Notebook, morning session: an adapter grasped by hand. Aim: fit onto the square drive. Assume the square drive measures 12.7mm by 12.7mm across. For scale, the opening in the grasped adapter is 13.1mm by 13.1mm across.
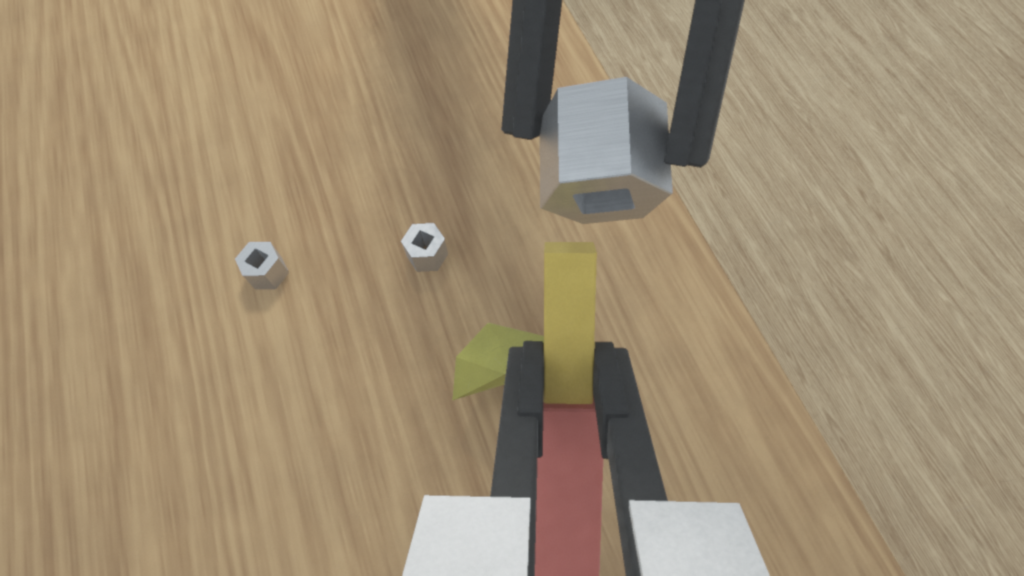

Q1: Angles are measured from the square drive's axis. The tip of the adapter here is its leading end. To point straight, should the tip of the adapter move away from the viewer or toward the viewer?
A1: away
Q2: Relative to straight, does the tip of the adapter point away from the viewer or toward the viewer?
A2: toward
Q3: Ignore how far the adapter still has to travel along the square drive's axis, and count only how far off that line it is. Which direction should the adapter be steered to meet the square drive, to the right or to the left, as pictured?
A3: It should be steered to the left.
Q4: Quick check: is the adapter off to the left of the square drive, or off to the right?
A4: It's off to the right.
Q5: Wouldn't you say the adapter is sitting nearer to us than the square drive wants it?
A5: Yes
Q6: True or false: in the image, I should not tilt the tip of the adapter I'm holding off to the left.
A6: False
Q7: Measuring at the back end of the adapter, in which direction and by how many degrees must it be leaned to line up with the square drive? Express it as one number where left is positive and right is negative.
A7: -3°
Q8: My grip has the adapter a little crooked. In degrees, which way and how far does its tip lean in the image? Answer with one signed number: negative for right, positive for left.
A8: -3°
